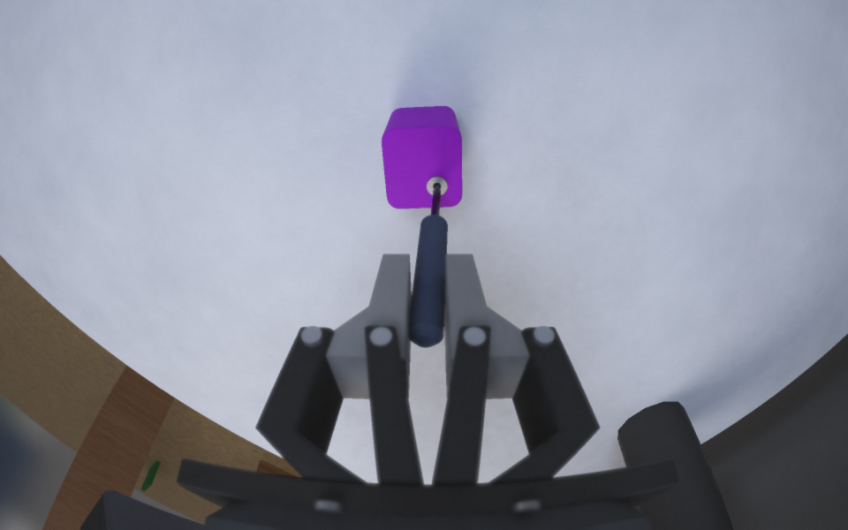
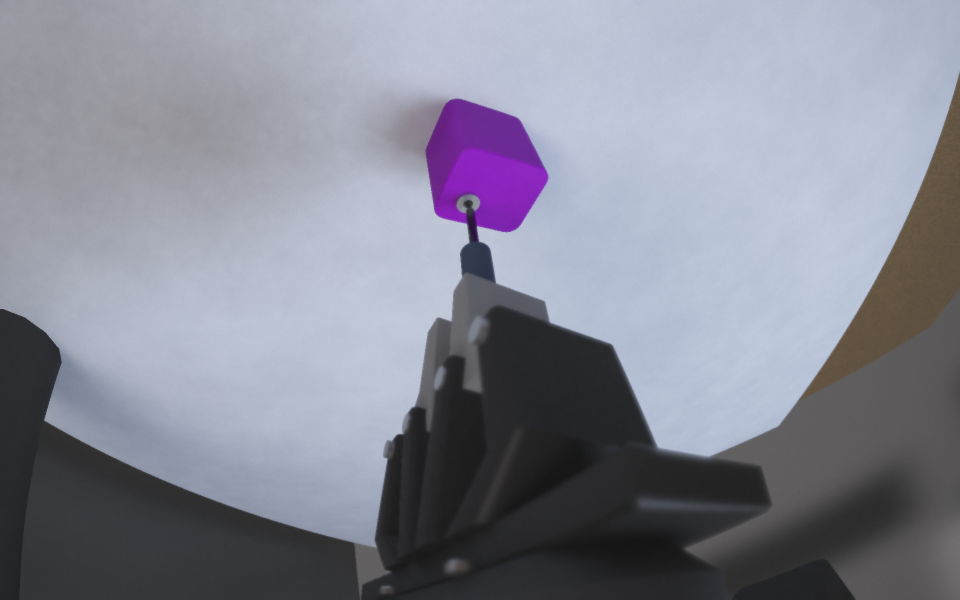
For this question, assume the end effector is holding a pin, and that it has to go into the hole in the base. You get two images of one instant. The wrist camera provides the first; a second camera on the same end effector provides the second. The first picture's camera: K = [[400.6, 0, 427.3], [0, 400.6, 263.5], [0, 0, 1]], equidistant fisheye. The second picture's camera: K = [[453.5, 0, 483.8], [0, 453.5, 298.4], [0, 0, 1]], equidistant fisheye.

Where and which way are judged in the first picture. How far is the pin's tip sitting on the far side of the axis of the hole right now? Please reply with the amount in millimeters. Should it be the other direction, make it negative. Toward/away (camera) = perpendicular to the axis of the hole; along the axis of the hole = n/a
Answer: -0.4
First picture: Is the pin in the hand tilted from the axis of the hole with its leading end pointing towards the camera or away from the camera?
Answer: Towards
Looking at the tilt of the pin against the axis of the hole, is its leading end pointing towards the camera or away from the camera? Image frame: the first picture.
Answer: Towards
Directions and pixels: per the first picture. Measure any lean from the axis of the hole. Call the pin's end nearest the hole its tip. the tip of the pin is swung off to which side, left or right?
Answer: right
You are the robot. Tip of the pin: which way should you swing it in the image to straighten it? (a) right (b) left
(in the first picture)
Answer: b
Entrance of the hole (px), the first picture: (437, 186)
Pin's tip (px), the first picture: (437, 185)
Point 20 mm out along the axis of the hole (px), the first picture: (438, 209)
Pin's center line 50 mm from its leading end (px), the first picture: (430, 274)
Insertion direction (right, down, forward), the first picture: [0.00, -0.56, 0.83]
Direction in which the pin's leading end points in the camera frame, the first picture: [0.06, -0.66, 0.75]
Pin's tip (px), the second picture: (469, 204)
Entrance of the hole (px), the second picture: (468, 204)
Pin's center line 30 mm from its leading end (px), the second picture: (476, 261)
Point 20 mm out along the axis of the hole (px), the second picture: (478, 244)
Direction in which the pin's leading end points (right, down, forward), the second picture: [-0.09, -0.69, 0.71]
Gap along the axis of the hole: 0.2 mm
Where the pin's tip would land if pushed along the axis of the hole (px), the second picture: (469, 204)
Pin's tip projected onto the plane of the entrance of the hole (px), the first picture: (437, 185)
